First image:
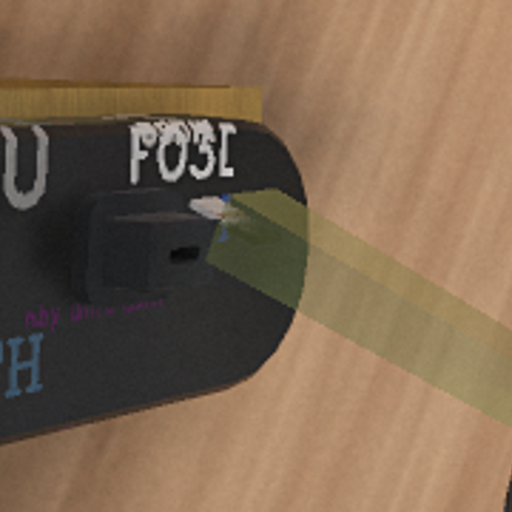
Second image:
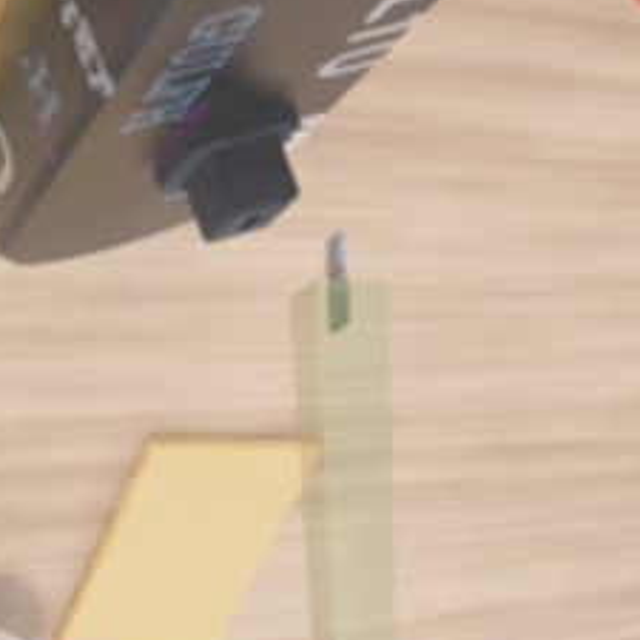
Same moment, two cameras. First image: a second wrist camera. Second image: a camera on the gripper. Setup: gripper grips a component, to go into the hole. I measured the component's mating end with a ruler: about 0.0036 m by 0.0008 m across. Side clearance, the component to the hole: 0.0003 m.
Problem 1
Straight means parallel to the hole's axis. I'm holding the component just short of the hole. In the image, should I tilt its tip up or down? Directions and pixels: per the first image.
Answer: Down
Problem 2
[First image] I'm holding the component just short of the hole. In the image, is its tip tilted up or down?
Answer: Up
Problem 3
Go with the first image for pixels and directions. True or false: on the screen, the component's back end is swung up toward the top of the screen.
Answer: False
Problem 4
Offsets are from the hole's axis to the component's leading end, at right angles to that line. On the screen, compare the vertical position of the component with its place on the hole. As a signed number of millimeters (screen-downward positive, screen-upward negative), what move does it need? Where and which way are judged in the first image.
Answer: +5 mm
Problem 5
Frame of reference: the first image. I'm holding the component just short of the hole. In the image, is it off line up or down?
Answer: up
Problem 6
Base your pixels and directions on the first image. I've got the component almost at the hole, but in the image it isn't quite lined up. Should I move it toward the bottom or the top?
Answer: bottom
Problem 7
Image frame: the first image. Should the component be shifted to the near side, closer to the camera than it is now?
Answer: No
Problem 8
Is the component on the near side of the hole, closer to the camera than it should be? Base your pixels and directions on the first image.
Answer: Yes
